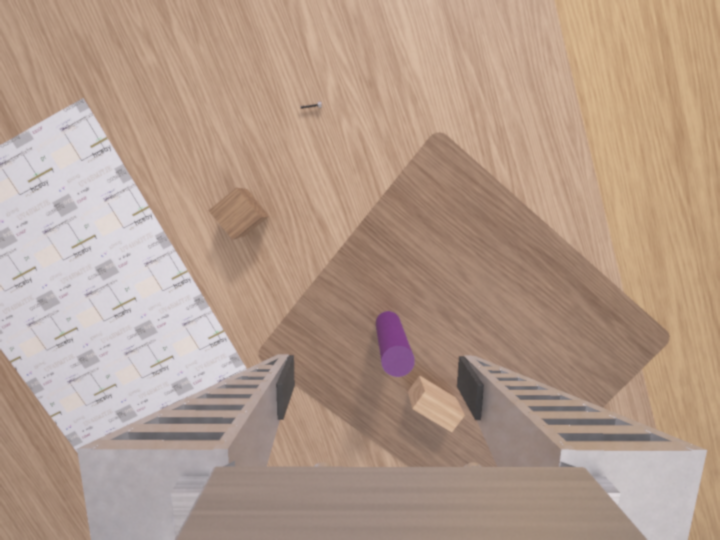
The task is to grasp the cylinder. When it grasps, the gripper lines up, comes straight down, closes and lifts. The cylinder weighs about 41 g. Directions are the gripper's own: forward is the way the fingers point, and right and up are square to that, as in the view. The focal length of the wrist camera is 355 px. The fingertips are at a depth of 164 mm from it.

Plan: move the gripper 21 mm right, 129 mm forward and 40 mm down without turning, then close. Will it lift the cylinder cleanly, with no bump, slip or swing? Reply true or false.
true
